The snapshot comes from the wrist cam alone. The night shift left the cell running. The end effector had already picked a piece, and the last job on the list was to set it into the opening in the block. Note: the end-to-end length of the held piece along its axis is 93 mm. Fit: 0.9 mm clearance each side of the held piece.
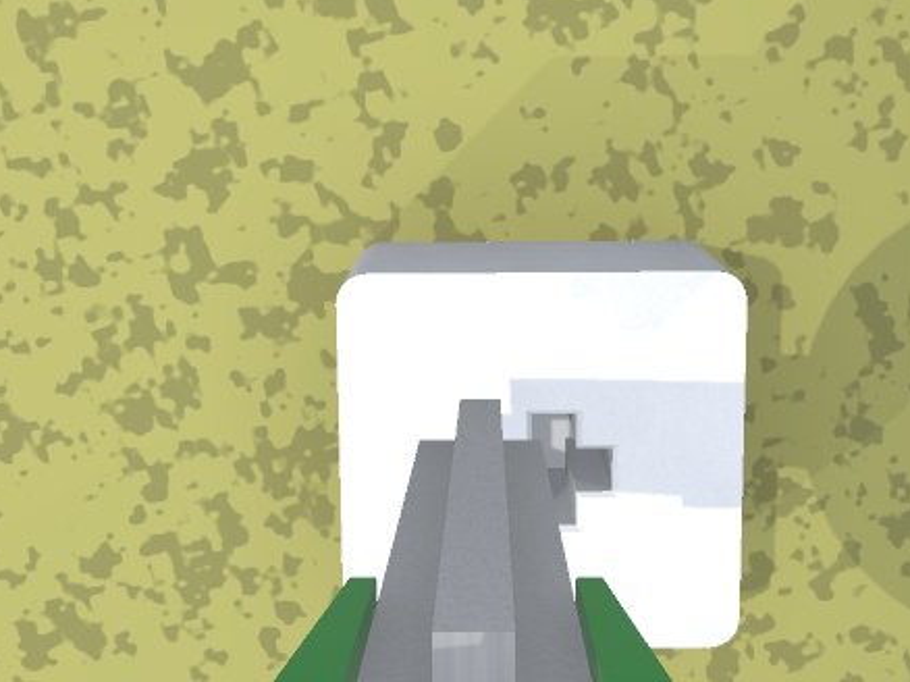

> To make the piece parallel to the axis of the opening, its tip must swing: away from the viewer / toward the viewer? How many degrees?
Toward, 7.1°
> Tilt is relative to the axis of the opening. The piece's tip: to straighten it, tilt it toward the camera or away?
Toward, by 7.1°.
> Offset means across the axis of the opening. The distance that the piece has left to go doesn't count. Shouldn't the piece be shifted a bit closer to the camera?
No
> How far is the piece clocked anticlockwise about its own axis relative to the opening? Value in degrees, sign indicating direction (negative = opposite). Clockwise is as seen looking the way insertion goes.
-0.4
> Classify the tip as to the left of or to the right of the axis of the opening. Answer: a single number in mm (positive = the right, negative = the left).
-13
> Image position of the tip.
(480, 459)
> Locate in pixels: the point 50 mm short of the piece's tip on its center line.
(477, 566)
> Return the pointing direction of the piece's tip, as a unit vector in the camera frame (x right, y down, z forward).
[0.00, 0.00, 1.00]
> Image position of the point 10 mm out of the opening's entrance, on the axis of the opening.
(558, 493)
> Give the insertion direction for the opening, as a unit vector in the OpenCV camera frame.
[-0.01, -0.12, 0.99]
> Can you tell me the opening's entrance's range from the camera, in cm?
21.0 cm
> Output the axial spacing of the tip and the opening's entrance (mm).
21 mm
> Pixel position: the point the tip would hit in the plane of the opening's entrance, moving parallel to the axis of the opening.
(480, 416)
